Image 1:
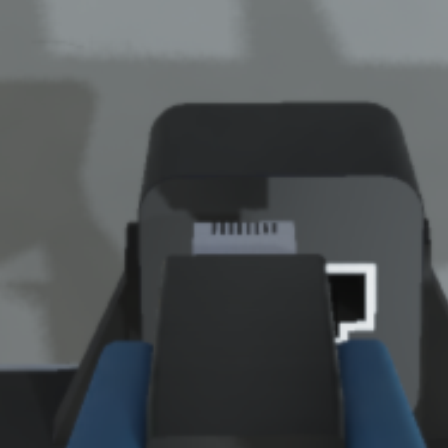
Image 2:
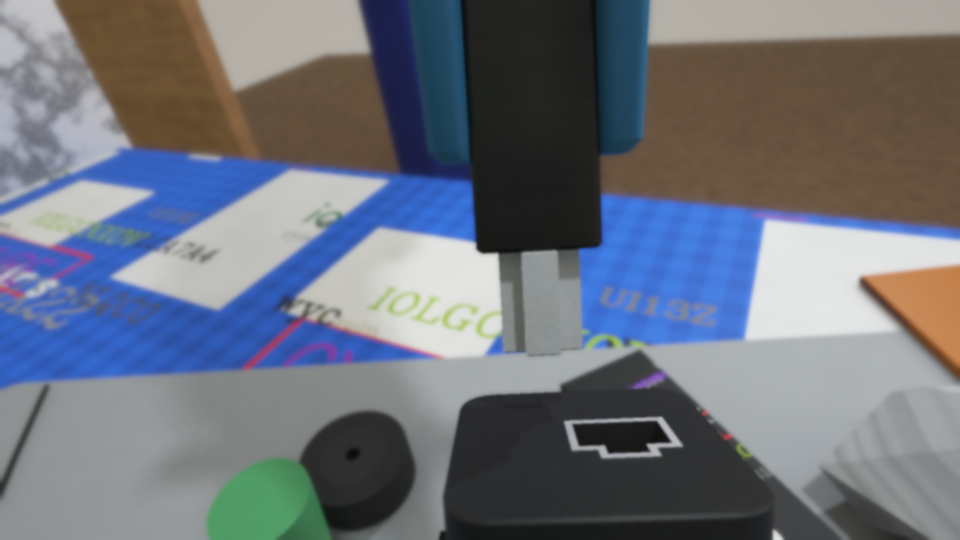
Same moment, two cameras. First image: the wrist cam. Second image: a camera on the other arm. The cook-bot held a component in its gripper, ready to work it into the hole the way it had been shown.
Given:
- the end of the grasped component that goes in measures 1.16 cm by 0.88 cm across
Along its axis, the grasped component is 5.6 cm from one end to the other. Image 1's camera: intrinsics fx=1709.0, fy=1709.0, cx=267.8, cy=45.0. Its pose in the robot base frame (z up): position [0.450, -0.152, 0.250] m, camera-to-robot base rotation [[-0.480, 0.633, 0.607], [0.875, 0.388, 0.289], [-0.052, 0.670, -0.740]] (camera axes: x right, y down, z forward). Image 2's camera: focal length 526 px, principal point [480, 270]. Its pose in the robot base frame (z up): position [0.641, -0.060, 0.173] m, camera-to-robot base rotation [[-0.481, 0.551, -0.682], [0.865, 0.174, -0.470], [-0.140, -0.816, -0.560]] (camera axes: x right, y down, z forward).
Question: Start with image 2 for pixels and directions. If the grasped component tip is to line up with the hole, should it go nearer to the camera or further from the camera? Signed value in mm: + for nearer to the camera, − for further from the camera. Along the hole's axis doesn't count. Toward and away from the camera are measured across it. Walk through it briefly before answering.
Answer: Image 2: tip at [541, 345], hole at [619, 433]
Image 1: tip at [244, 247], hole at [319, 297]
Let g be the gap along the axis, d the offset away from image 2's camera, and s the offset to the right in image 2
s ≈ -10.6 mm
In image 2 it looks 12.2 mm out along the axis: 0.91 g + 0.42 d + 0.03 s = 12.2
In image 1 it looks -6.7 mm out along the axis: 0.41 g - 0.89 d + 0.21 s = -6.7
Solving: g = 9.4 mm, d = 9.4 mm
Final answer: 9.4

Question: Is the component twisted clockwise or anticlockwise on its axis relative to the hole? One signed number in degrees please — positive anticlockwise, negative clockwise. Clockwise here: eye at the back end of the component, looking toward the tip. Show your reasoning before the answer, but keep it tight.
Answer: Across its tip, its midline runs from [503, 347] to [579, 343]
Matched to the hole, that would run from [503, 347] to [579, 343]
So it's rolled about 0°
Final answer: 0

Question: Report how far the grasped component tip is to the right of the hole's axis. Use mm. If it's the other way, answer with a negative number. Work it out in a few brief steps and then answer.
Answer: Tip at [541, 345], hole at [619, 433]
Gap along the axis ≈ 9.5 mm
Pushed straight in, it lands at [543, 404]
Its miss has a component of 74.3 px to the left
Scale that way ≈ 7.03 px/mm
Offset = 74.3 / 7.03 = 10.6 mm
Final answer: -10.6

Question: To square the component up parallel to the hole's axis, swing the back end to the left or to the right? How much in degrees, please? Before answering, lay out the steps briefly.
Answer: Tip at [541, 345]
30 mm back along its center line: [532, 144]
If it were straight, that would be at [532, 144]
The difference has a component of 0.0 px to the right
At about 6.93 px/mm, that's 0.0 / 6.93 = 0.0 mm
Its back end leans asin(0.0 / 30) = 0° that way
Final answer: 0°

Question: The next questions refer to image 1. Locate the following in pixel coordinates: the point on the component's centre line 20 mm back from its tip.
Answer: [244, 319]

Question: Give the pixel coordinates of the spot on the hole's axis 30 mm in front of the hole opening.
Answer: [331, 411]

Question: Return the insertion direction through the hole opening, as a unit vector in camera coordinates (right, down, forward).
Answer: [-0.02, -0.27, 0.96]

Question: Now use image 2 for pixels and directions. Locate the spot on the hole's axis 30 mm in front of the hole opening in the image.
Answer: [613, 208]

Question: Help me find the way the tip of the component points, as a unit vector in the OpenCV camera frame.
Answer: [0.06, 0.99, 0.14]

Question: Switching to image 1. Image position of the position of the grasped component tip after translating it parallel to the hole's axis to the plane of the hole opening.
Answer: [244, 218]
